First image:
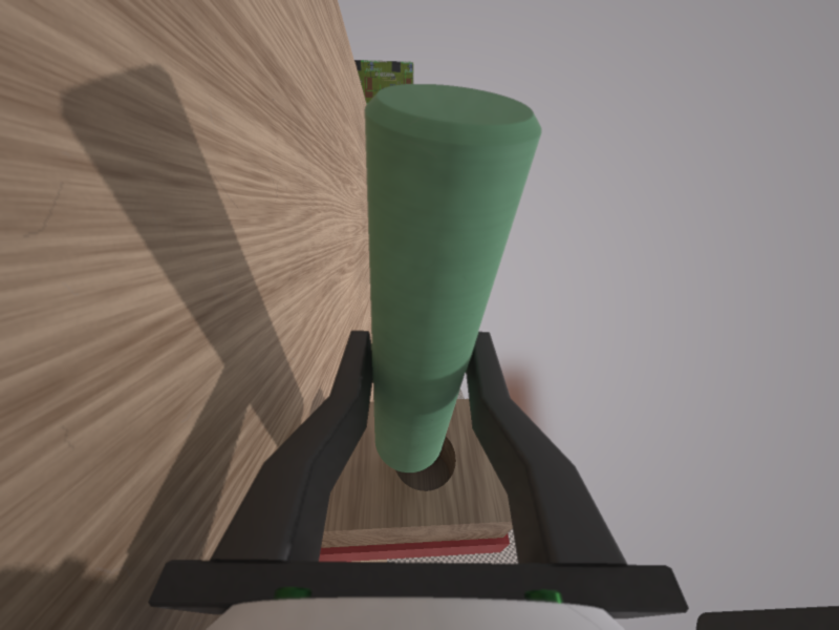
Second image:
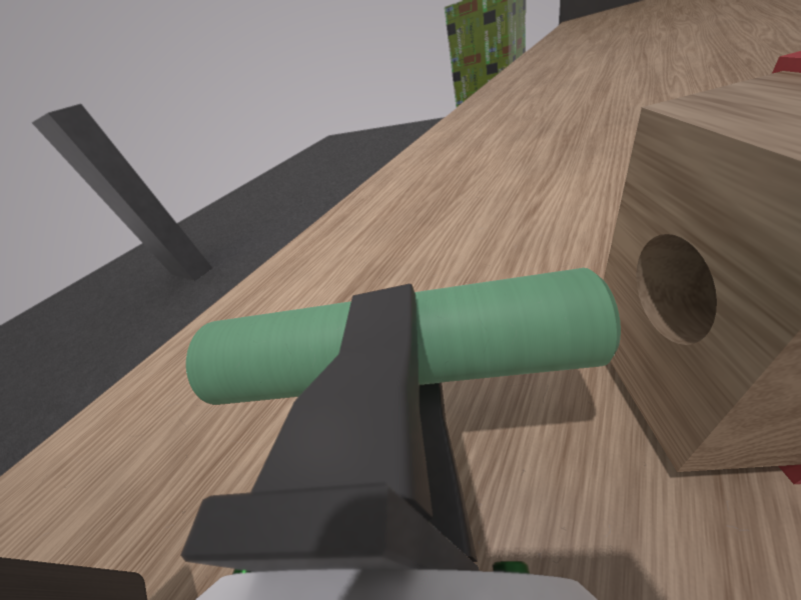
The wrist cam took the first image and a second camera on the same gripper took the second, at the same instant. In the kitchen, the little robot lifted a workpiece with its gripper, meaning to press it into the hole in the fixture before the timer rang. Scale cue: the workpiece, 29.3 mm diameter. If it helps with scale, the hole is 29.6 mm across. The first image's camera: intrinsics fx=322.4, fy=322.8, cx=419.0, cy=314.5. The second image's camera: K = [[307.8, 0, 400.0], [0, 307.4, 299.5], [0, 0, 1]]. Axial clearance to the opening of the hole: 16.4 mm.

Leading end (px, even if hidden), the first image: x=408, y=439
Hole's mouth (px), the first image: x=424, y=456
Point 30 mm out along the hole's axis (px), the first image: x=428, y=427
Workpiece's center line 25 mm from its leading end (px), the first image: x=412, y=410
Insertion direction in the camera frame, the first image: [-0.04, 0.71, 0.71]
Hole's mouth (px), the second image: x=669, y=289
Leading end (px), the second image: x=596, y=315
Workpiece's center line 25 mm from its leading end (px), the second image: x=509, y=326
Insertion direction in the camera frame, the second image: [0.97, -0.17, -0.18]
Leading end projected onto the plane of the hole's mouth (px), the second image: x=657, y=306
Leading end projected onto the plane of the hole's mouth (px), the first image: x=408, y=454

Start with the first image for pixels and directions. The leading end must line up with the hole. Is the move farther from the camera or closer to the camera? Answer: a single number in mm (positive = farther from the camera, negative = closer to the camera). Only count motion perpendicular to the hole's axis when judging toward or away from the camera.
-1

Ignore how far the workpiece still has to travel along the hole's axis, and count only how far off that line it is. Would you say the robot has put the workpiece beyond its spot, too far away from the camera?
Yes

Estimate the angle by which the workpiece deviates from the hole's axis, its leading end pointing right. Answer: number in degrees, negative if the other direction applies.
-3
